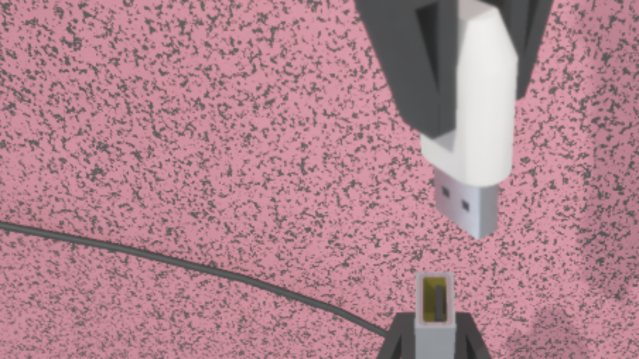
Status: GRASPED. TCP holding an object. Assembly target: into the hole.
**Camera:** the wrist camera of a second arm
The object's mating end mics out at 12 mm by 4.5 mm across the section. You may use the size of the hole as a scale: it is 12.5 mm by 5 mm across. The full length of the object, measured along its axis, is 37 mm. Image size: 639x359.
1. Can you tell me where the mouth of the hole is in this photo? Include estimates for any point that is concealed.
(434, 298)

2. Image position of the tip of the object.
(465, 220)

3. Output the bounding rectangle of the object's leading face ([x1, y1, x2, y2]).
[434, 200, 498, 241]

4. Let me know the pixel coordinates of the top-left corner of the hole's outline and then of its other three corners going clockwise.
(422, 277), (446, 277), (447, 322), (423, 322)

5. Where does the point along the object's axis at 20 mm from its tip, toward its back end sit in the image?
(465, 117)

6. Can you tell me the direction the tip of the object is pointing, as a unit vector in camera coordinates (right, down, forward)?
[0.06, 0.70, 0.71]

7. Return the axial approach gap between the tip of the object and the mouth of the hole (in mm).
23.3

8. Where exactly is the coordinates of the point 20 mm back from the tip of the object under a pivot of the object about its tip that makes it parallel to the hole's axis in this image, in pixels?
(472, 122)

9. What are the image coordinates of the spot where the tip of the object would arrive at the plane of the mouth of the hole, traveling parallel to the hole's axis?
(459, 305)

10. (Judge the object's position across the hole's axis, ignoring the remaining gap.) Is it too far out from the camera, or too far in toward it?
Too far in toward the camera, 1.5 mm.

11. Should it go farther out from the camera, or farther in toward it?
Farther out from the camera, 1.5 mm.

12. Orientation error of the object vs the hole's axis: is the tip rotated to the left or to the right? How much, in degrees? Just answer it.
3 deg right

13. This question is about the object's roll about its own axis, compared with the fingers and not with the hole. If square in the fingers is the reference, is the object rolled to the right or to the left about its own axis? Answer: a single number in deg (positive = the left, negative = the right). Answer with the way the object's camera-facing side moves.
0

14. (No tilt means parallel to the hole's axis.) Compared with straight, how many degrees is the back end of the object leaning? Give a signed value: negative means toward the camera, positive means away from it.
+4°

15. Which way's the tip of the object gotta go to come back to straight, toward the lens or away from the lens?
Away

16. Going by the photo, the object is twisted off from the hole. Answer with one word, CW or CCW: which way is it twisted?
CCW

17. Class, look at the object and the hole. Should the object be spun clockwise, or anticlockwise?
clockwise

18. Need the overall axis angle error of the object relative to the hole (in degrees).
5
